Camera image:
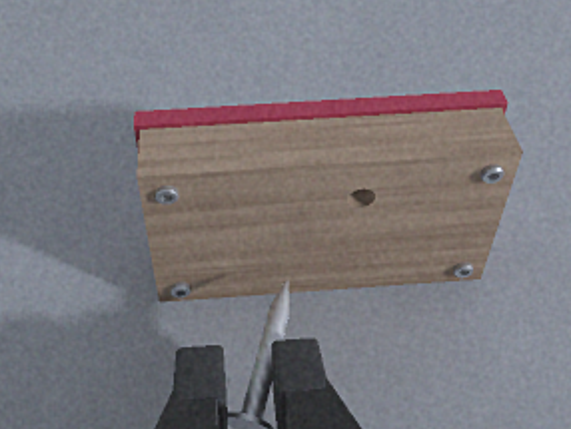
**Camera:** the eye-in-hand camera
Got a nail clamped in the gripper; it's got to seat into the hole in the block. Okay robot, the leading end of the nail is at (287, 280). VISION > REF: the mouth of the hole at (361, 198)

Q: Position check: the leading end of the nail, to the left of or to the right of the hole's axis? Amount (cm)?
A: left, 1.88 cm
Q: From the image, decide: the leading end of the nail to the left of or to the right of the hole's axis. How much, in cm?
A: left, 1.88 cm
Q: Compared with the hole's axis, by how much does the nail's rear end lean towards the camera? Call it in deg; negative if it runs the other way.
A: -5
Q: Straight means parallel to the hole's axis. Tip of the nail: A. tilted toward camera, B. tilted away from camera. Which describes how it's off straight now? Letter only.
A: A
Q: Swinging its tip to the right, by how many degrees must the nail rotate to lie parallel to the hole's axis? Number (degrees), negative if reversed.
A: -21
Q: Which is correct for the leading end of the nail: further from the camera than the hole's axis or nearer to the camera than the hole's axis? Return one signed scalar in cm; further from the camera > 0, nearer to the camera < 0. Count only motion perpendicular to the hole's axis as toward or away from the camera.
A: 1.46
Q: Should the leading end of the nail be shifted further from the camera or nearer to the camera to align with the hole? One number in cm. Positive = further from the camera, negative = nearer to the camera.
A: -1.46
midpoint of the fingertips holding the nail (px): (248, 373)
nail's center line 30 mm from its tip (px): (249, 423)
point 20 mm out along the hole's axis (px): (381, 280)
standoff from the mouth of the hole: 0.74 cm
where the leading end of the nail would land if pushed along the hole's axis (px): (283, 252)
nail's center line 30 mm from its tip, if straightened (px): (304, 421)
